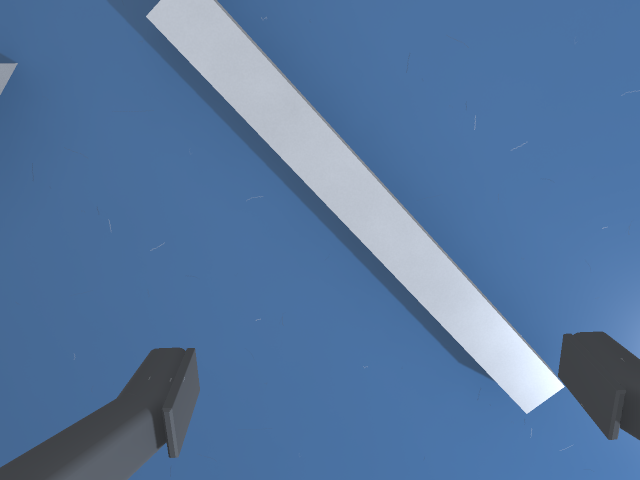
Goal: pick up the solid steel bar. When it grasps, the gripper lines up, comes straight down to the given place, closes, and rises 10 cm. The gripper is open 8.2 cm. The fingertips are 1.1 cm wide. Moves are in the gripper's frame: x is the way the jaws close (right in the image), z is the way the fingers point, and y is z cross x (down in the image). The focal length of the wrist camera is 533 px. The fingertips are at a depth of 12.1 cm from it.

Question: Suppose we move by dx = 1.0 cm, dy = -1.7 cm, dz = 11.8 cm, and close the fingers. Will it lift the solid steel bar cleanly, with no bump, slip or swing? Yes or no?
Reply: No

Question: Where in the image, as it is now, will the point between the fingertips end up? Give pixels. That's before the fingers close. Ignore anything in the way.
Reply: (368, 176)

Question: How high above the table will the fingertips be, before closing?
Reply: 0.4 cm
